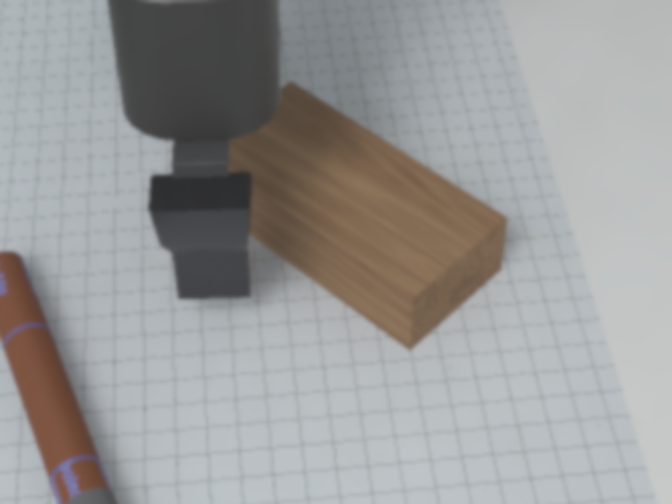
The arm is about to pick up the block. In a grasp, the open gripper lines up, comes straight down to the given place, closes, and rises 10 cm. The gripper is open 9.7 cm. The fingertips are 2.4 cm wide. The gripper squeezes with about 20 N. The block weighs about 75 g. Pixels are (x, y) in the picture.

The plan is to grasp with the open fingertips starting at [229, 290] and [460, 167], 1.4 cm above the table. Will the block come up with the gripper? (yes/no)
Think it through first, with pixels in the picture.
Way in: clear.
The fingers overlap it by 1.3 cm from their tips.
Width at the pads: 5.1 cm
Once gripped, the pads press on it about 5° from head-on.
Weight: about 75 g
Center of mass: [347, 207], 0.8 cm horizontally from the middle of where it's gripped
The pads can hold that.
Answer: yes
